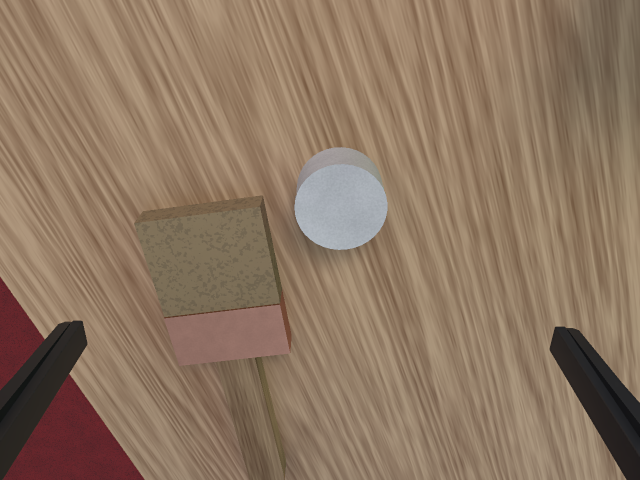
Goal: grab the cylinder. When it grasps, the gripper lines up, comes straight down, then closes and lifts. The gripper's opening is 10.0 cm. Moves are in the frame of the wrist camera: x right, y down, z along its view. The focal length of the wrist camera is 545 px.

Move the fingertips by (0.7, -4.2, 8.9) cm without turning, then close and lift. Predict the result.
It's held firmly, and lifts cleanly.

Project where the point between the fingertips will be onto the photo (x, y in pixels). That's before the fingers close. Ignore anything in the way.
(338, 182)

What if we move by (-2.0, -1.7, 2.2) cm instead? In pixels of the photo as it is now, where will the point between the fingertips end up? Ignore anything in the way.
(239, 254)

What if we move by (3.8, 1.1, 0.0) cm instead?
(496, 386)

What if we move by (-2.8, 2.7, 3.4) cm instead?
(218, 410)

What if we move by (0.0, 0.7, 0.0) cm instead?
(318, 364)
